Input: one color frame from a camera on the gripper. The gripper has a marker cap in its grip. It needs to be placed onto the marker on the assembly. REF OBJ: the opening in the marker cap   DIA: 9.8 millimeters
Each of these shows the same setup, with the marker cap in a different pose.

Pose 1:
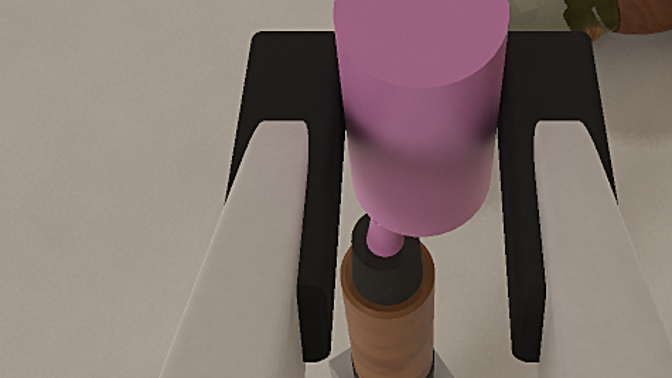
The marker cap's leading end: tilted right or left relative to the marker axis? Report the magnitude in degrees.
0°
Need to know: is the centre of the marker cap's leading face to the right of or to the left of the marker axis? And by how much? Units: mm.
Right, 3.9 mm
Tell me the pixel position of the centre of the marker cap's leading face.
(421, 173)

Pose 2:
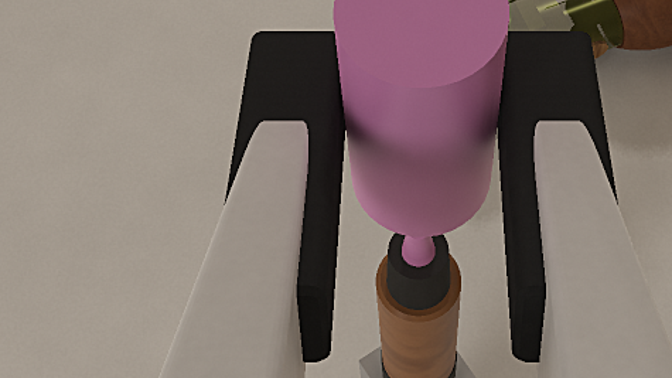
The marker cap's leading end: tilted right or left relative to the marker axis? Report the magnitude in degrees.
0°
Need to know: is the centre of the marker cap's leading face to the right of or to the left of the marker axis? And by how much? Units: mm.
Right, 0.3 mm
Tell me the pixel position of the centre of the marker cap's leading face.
(421, 173)

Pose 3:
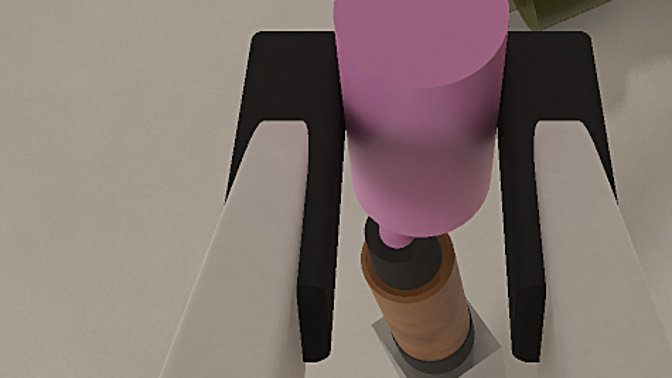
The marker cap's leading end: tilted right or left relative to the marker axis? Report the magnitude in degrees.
Left, 7°
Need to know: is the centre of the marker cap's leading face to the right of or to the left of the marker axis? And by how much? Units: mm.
Right, 4.0 mm
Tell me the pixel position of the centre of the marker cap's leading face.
(421, 173)

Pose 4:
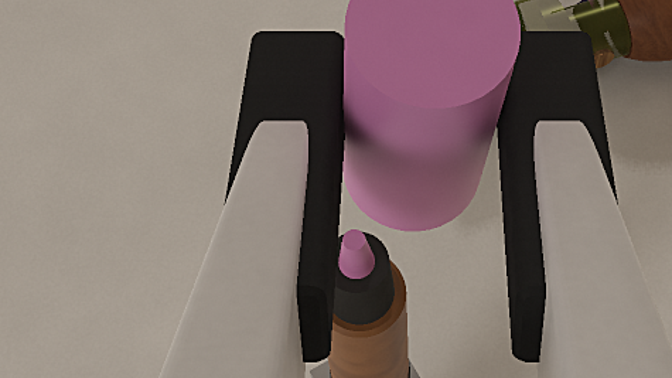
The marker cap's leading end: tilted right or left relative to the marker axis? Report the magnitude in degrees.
Left, 3°
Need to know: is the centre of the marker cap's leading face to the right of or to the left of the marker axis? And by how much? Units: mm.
Right, 6.4 mm
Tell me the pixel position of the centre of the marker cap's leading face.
(411, 166)

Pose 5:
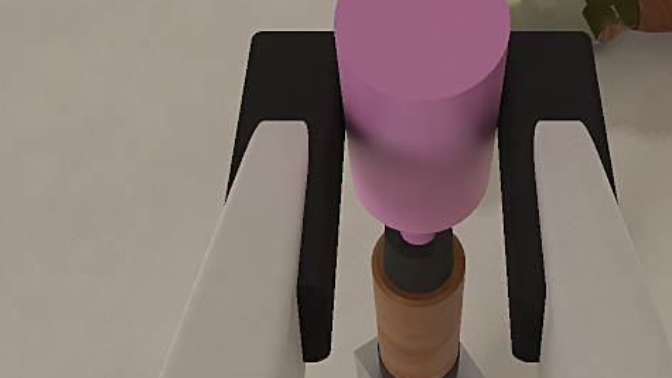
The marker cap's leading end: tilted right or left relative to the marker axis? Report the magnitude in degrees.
0°
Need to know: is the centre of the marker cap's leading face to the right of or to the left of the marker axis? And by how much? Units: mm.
Right, 0.2 mm
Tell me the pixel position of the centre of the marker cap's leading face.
(420, 169)

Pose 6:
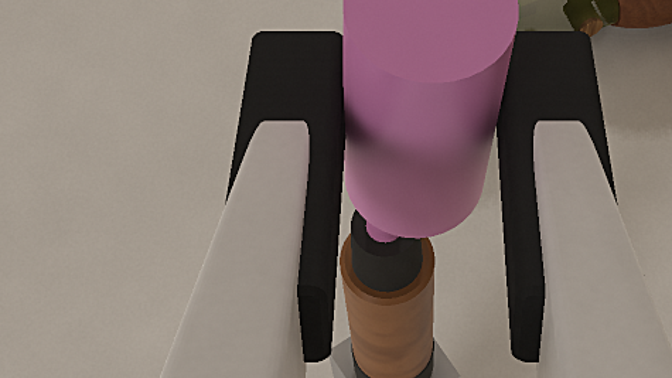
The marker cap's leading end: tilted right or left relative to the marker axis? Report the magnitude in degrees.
Left, 3°
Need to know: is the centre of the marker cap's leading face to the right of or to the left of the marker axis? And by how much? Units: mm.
Right, 3.2 mm
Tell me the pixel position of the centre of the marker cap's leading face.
(414, 174)

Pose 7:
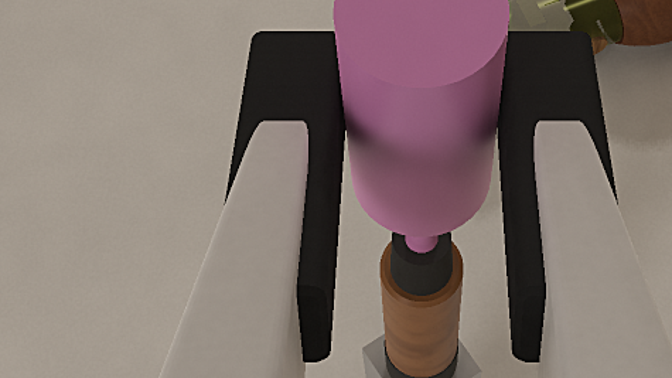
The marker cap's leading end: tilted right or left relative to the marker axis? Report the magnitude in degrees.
0°
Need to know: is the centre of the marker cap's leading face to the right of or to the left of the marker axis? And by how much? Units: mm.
0.0 mm
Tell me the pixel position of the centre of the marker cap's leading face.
(421, 173)

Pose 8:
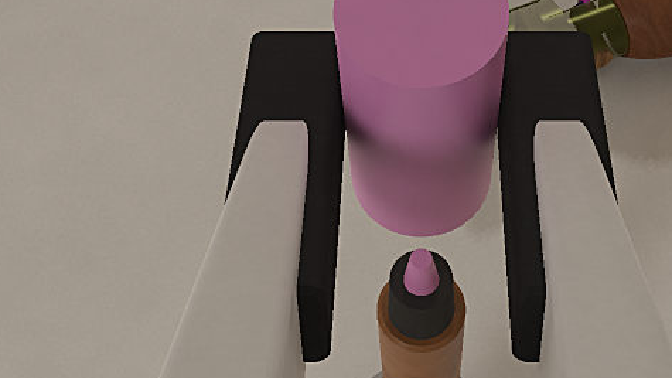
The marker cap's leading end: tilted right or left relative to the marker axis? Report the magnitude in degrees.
0°
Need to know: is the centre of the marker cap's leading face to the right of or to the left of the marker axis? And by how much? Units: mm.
0.0 mm
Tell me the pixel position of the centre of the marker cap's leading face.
(421, 173)
